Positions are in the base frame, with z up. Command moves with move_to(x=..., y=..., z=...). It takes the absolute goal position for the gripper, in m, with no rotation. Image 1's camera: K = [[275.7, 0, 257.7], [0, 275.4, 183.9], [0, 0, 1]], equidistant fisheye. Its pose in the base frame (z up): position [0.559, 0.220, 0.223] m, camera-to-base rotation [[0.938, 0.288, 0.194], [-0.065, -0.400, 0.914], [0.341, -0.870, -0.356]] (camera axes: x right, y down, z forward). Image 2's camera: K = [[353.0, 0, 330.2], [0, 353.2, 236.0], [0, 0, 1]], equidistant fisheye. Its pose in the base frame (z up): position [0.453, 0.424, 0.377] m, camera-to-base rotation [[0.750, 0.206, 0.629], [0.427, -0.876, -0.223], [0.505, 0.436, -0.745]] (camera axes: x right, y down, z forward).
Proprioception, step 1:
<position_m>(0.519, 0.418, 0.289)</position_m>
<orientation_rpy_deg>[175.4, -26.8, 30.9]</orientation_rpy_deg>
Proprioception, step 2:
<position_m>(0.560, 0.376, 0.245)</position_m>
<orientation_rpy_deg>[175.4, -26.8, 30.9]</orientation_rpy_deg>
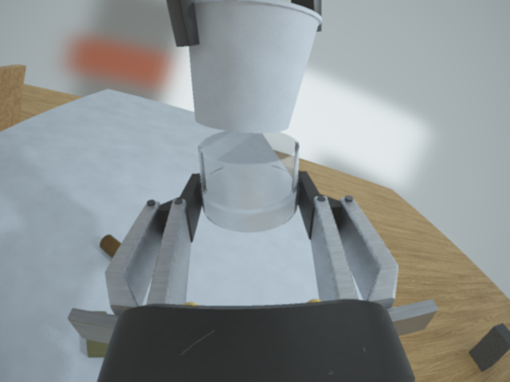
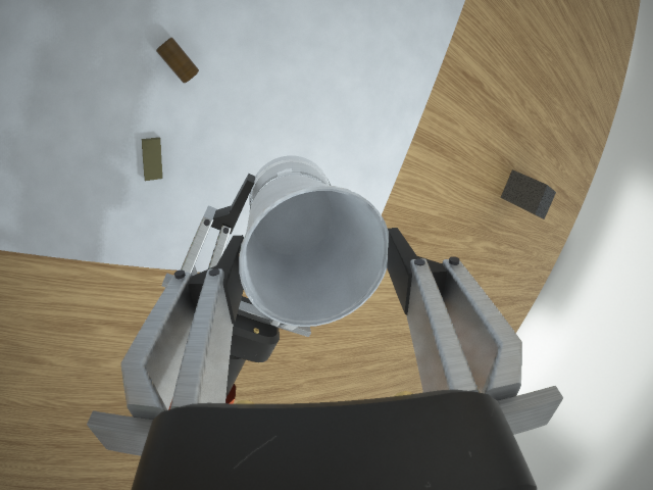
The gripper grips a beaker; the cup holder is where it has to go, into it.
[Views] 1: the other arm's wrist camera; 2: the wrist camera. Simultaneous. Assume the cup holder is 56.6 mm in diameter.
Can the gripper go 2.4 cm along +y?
move_to(x=0.560, y=0.400, z=0.245)
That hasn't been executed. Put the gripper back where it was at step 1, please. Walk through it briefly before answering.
Now at (0.560, 0.376, 0.245)
Move by (-0.041, 0.042, 0.044)
x: 0.560 - 0.041 = 0.519
y: 0.376 + 0.042 = 0.418
z: 0.245 + 0.044 = 0.289
Answer: move_to(x=0.519, y=0.418, z=0.289)
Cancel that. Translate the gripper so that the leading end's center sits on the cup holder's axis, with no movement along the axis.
move_to(x=0.563, y=0.374, z=0.246)
